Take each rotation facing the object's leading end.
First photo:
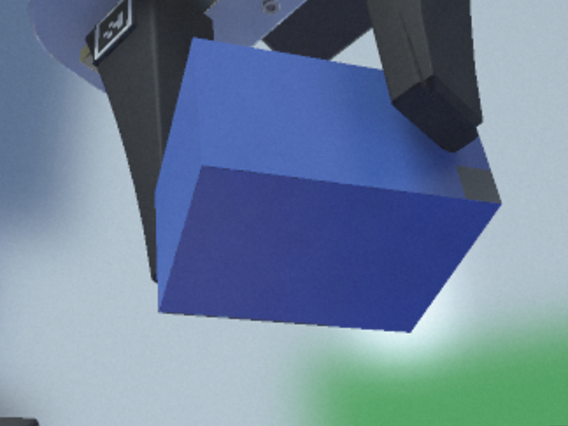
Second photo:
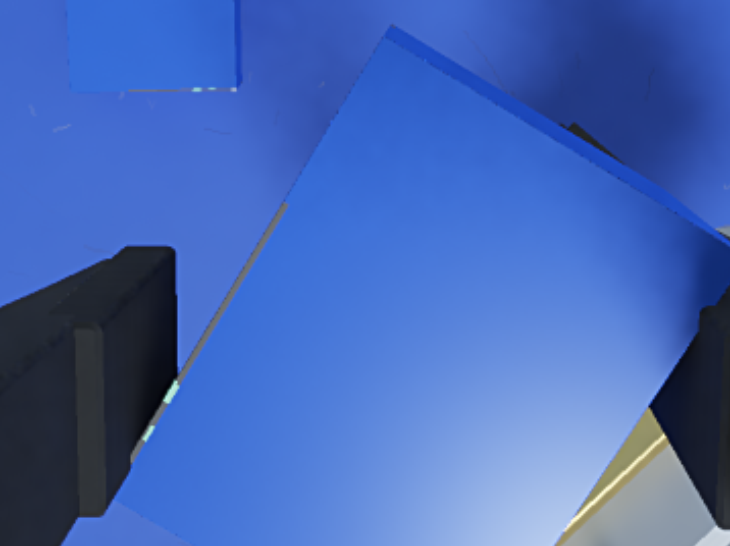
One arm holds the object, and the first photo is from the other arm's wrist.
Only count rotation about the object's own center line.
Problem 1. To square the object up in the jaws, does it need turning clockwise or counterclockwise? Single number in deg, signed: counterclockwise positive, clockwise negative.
-31
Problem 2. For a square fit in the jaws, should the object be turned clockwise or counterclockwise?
clockwise
